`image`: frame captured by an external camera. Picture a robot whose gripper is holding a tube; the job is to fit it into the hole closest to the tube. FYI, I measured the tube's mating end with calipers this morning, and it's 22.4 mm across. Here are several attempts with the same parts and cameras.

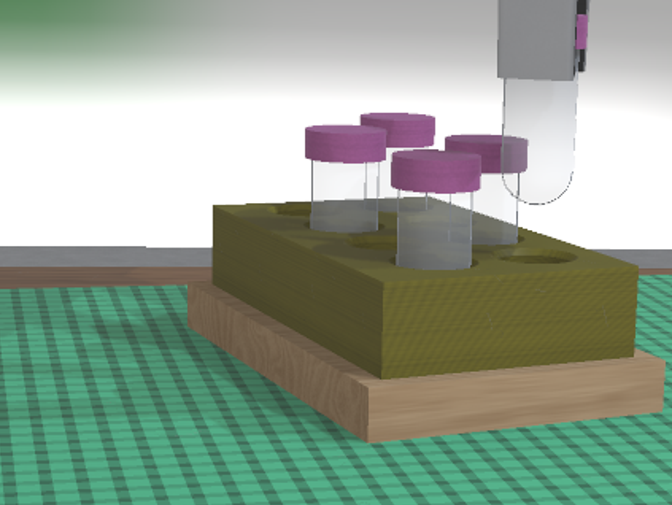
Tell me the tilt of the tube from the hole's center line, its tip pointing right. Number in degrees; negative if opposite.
0
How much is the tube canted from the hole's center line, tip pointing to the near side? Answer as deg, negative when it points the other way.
0
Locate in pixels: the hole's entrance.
x=533, y=255
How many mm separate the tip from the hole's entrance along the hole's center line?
16.1 mm

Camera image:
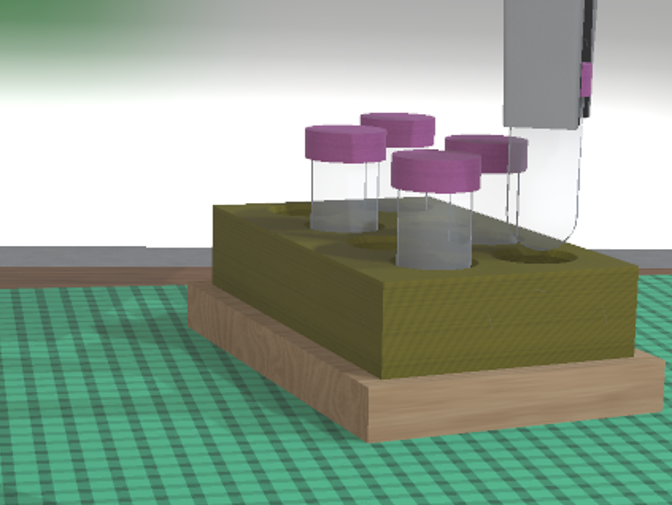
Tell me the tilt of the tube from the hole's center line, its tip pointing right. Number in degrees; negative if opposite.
0
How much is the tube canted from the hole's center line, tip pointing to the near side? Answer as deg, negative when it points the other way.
1
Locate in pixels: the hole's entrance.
x=533, y=255
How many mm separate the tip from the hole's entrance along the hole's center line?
1.6 mm

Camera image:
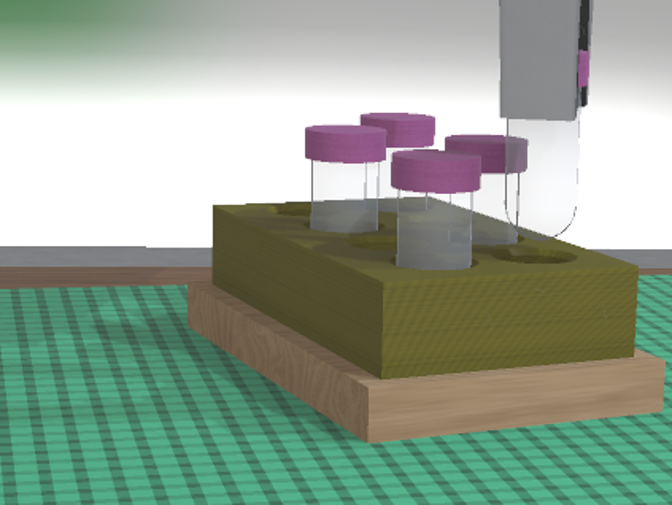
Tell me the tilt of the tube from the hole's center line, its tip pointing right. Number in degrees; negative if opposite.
1
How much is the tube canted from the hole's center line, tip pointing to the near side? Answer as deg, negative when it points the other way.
-1
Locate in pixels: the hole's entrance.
x=533, y=255
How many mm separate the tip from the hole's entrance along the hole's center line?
5.0 mm

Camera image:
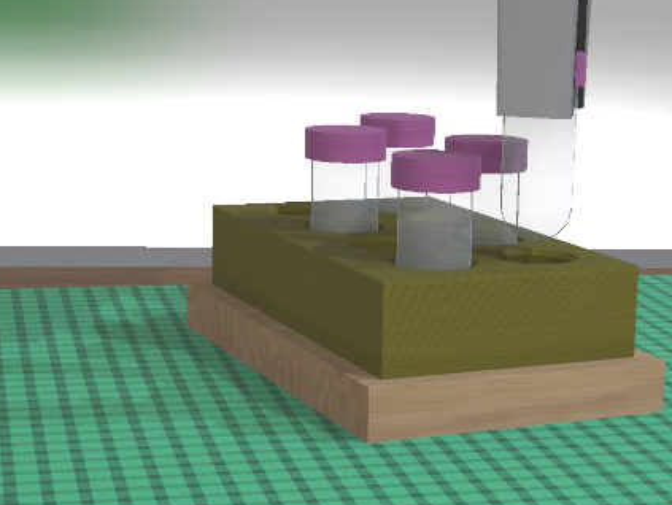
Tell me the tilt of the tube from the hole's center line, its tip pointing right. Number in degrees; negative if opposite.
0
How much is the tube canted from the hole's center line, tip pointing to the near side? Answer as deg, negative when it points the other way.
0
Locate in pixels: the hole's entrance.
x=533, y=255
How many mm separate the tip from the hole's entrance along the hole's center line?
4.9 mm

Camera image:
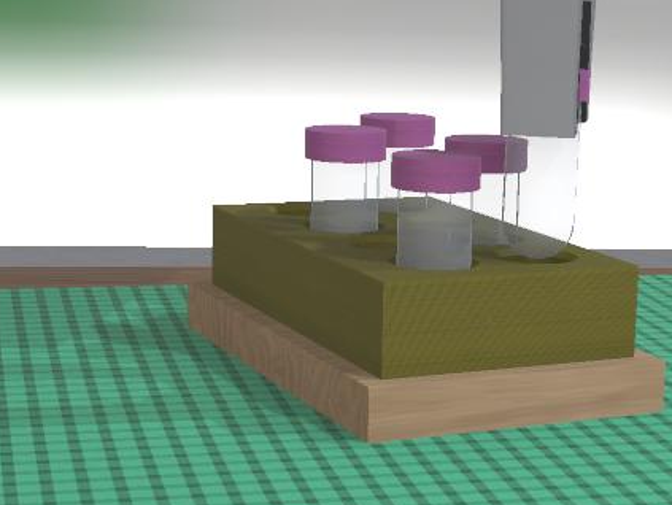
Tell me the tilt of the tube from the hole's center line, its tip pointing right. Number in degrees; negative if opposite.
-1
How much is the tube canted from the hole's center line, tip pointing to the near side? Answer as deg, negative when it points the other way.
5
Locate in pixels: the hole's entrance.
x=533, y=255
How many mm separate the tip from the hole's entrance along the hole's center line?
0.4 mm

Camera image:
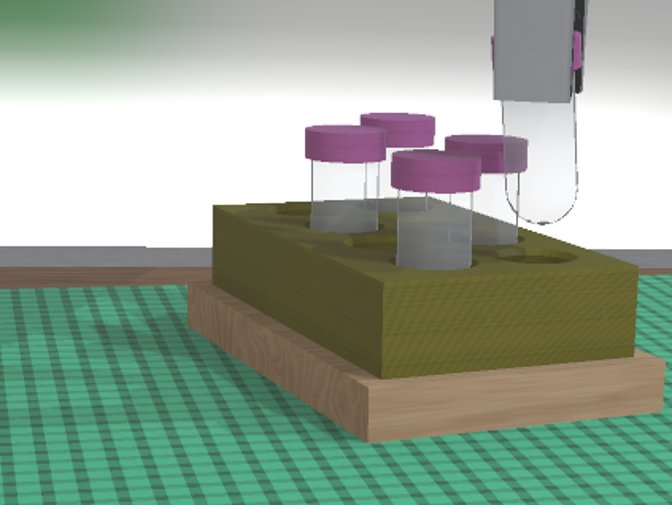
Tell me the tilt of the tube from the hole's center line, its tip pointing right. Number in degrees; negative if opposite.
4
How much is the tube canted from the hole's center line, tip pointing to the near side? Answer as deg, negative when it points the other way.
-5
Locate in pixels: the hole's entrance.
x=533, y=255
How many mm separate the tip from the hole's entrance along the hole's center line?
10.4 mm

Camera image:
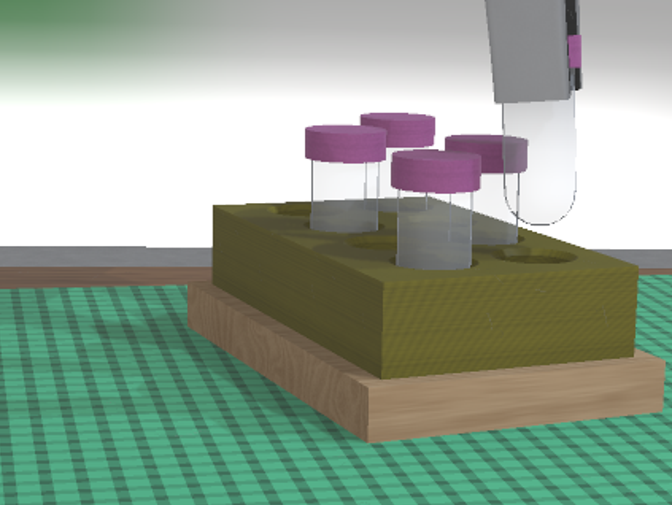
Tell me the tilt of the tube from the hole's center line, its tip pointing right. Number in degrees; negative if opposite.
4
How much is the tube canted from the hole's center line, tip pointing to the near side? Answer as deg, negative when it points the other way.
3
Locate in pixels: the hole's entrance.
x=533, y=255
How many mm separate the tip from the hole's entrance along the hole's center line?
9.4 mm

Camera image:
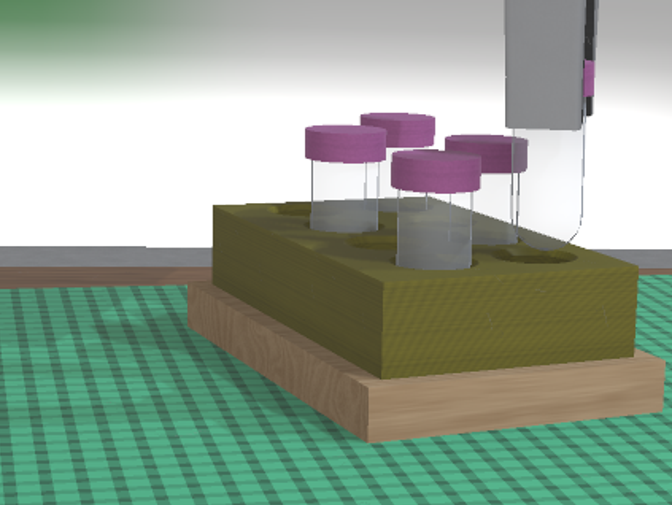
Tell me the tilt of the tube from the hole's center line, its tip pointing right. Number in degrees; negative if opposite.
1
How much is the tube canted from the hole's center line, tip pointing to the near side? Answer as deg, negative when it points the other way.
-1
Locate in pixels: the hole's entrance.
x=533, y=255
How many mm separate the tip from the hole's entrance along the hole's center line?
2.1 mm
